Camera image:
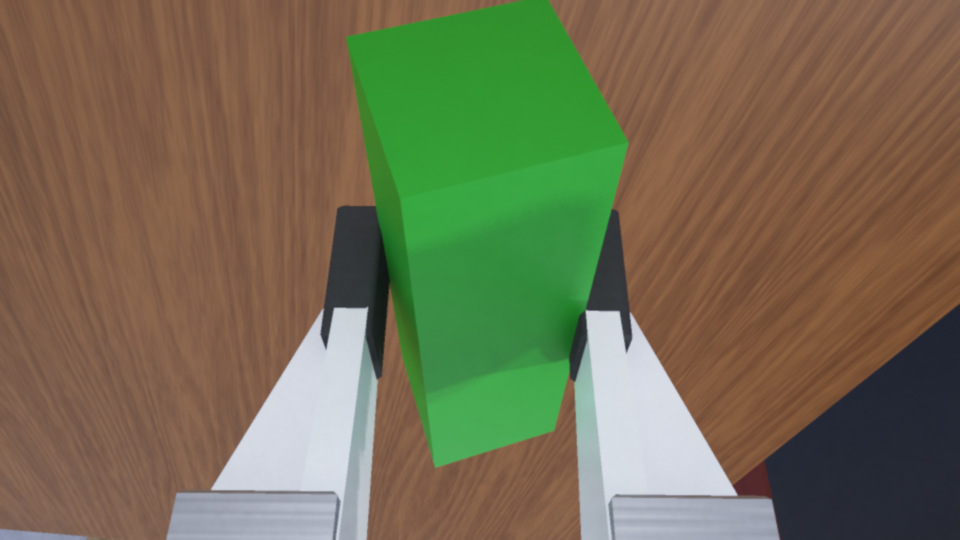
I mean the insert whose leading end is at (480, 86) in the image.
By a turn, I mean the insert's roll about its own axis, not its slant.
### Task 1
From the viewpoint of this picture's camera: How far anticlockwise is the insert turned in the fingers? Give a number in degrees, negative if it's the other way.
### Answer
+18

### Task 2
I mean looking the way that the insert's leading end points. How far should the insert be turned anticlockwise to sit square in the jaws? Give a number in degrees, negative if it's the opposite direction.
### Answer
+18

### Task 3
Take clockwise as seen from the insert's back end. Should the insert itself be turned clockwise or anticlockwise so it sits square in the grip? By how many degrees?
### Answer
18° anticlockwise

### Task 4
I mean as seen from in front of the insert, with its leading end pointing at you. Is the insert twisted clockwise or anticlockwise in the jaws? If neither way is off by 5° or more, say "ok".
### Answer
anticlockwise
